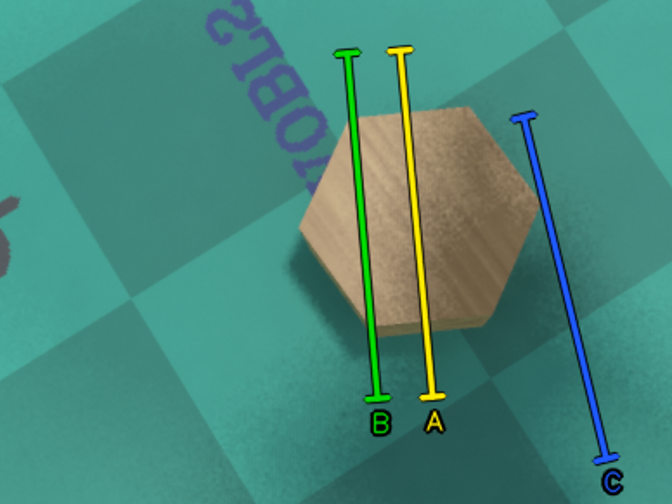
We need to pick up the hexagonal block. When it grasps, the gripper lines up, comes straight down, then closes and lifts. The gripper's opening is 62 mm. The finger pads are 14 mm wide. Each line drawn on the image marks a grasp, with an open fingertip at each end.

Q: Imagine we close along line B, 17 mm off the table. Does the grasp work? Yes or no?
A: Yes
